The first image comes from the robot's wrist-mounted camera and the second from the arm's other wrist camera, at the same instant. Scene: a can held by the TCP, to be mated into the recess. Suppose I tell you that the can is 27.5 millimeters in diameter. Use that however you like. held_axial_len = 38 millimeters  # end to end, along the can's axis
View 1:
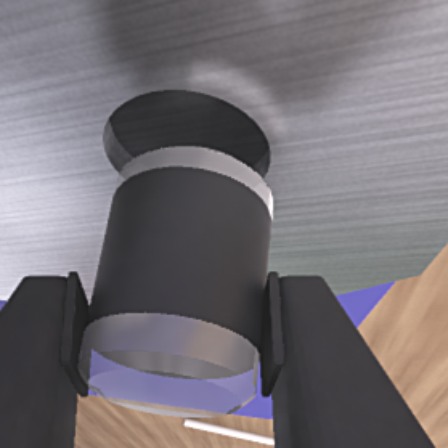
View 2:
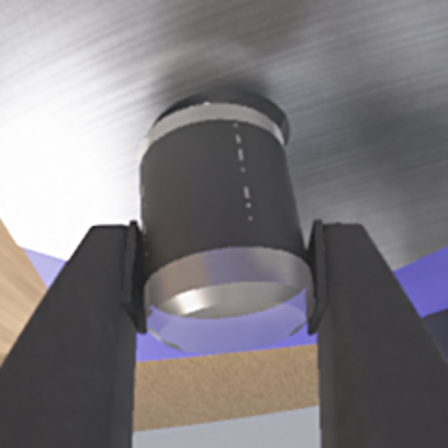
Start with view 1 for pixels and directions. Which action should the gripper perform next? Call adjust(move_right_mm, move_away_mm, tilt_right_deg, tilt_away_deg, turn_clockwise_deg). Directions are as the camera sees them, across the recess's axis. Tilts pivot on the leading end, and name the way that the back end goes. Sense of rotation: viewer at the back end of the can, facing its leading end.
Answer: adjust(-2.5, -3.8, 0, 0, 0)
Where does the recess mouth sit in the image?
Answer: [186, 154]
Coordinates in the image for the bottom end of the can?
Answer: [195, 191]
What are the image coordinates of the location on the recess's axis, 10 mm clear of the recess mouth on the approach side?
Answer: [178, 203]
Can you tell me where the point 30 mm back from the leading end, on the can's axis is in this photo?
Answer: [171, 349]
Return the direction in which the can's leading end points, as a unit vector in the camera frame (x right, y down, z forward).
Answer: [0.13, -0.92, 0.37]
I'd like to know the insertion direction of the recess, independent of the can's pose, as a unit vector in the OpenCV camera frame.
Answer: [0.13, -0.92, 0.37]
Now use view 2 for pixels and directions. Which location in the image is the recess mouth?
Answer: [219, 140]
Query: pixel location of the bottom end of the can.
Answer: [210, 145]
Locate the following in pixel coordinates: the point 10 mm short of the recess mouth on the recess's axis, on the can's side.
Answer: [225, 179]
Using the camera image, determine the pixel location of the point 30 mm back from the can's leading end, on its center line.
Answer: [227, 287]
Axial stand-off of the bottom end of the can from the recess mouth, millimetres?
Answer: 4 mm
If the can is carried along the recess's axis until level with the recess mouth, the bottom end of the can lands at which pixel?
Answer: [208, 128]
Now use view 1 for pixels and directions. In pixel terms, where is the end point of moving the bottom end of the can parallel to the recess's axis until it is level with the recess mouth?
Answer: [198, 171]
